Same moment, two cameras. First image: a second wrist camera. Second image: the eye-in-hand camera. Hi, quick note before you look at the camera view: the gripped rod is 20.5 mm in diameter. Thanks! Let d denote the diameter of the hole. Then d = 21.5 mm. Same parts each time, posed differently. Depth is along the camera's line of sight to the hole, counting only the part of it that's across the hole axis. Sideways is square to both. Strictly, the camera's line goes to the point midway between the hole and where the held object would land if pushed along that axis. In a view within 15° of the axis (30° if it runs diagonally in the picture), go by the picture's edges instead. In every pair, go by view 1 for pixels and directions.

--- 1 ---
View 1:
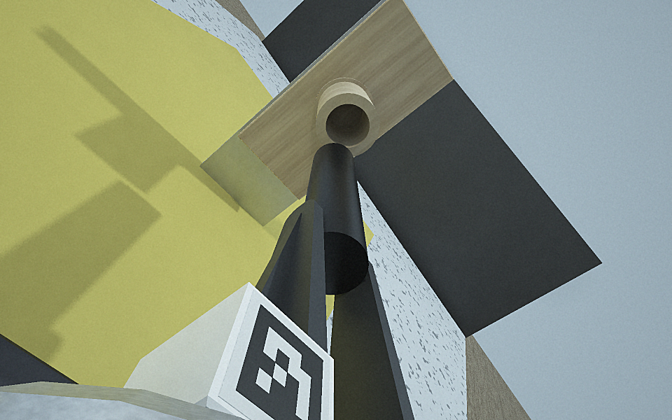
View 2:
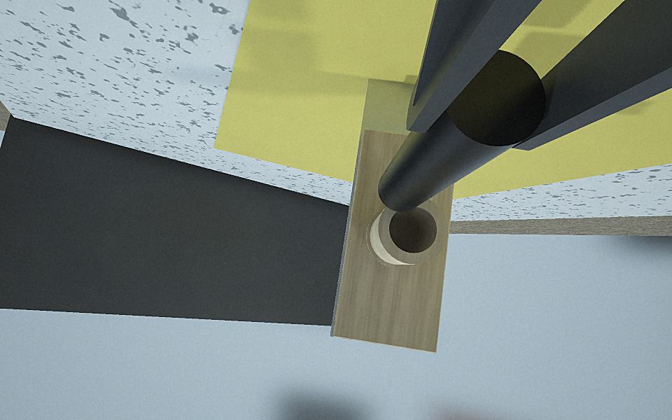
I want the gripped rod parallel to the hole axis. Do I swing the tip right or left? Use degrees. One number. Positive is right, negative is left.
-1
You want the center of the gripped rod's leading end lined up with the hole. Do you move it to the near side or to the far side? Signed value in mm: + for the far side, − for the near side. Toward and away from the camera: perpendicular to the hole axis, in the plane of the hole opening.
-16.0
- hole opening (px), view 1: [347, 126]

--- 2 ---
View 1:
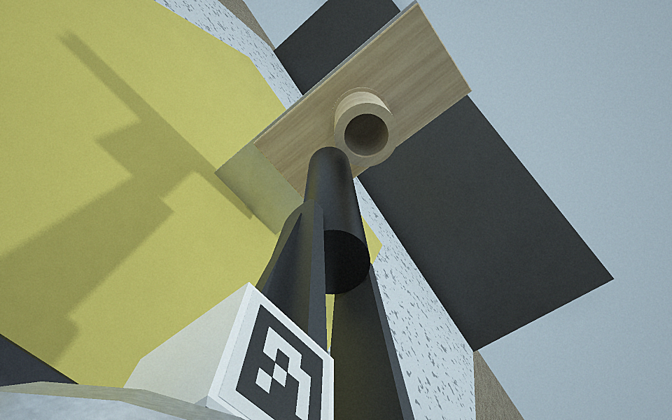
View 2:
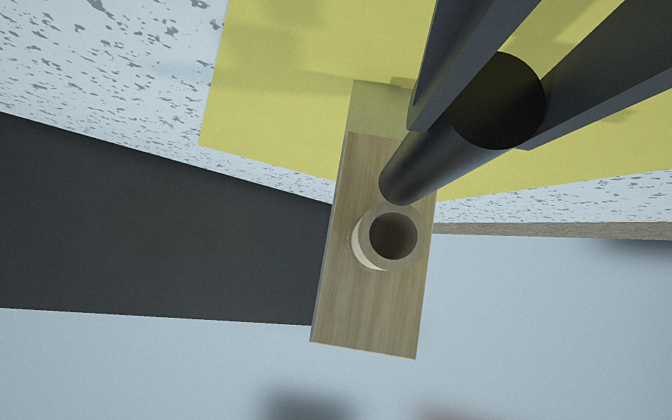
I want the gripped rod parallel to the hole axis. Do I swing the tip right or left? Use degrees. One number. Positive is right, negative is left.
2
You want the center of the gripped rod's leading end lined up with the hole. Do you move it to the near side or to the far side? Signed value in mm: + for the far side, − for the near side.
-12.7
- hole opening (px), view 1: [366, 136]

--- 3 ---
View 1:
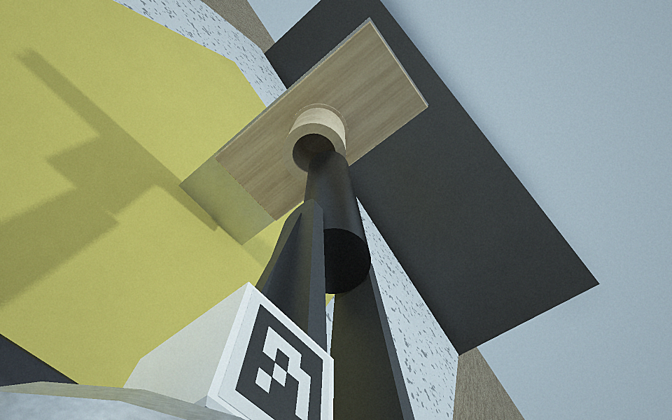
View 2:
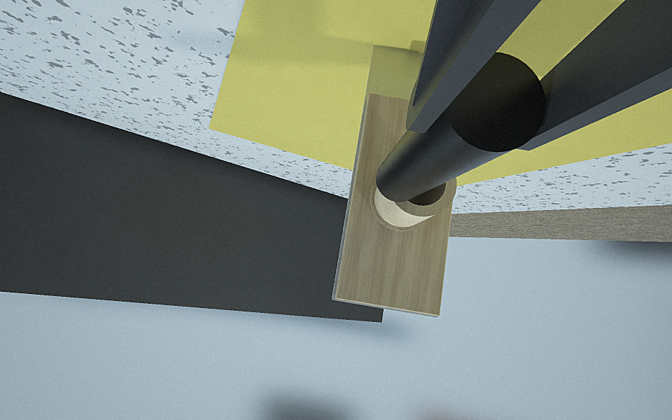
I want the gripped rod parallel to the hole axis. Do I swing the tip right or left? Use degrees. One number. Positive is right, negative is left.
2
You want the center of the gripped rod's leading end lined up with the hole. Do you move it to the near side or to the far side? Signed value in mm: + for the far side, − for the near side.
-6.6
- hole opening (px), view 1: [314, 155]

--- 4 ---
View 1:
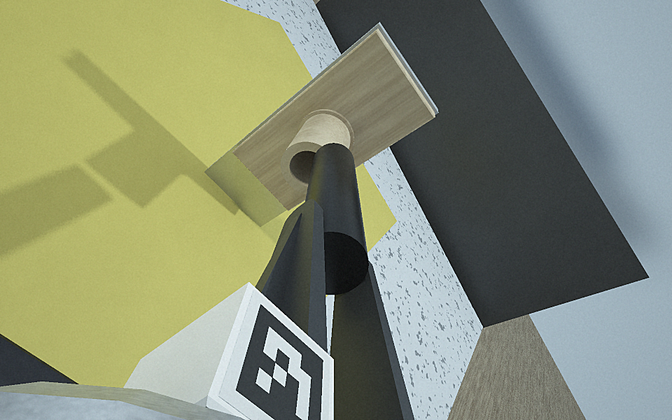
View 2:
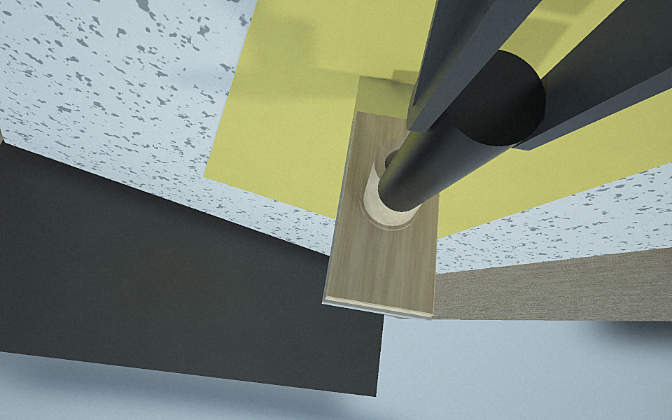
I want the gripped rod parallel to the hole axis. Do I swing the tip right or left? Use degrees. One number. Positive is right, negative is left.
6
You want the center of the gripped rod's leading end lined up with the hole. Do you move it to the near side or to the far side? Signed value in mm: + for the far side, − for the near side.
12.7
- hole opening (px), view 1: [309, 169]
